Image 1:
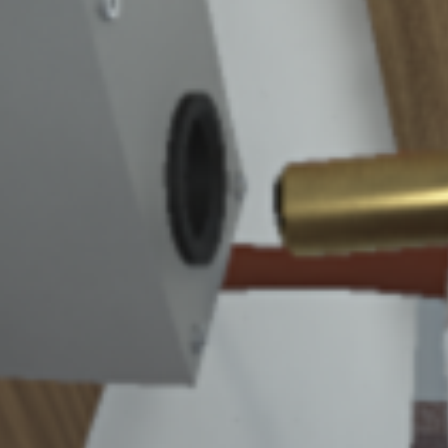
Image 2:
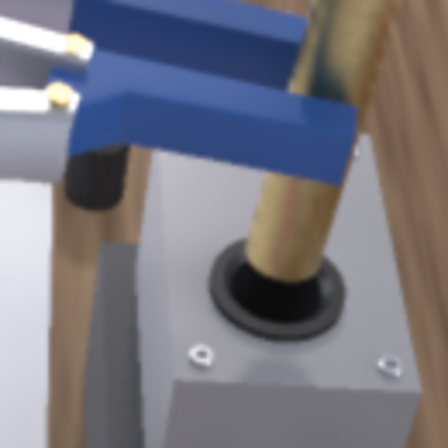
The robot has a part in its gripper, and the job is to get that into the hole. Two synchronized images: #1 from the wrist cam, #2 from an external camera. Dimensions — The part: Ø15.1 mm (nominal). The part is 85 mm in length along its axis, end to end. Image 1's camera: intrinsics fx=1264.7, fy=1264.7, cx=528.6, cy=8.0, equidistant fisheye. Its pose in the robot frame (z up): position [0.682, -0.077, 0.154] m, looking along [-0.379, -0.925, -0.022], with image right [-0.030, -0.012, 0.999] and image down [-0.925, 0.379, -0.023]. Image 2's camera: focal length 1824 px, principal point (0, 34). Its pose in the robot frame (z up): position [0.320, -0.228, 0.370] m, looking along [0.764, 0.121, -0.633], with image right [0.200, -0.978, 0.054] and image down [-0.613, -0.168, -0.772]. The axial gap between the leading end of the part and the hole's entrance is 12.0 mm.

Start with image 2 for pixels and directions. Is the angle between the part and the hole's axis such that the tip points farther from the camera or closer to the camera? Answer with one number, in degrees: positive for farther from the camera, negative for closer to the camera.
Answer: -3.7
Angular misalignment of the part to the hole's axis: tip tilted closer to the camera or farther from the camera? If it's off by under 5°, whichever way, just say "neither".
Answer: neither
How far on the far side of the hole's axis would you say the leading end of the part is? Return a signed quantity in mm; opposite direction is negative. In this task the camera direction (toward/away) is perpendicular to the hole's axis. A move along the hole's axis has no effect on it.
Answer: -5
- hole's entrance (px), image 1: (204, 179)
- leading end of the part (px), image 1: (281, 210)
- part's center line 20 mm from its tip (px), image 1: (405, 199)
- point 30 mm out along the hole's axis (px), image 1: (391, 178)
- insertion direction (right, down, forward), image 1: [-1.00, 0.02, 0.02]
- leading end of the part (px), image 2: (280, 260)
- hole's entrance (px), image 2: (277, 283)
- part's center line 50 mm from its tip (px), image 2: (339, 62)
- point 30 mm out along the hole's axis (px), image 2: (301, 178)
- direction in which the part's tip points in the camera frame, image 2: [-0.12, 0.80, 0.59]
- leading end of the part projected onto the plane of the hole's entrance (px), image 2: (271, 302)
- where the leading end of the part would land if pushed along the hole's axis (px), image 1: (208, 210)
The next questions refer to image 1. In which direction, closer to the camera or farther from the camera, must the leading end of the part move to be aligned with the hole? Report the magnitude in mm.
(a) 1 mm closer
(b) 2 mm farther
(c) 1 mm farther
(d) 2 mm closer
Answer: d
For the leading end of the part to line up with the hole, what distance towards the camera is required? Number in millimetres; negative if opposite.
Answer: 2
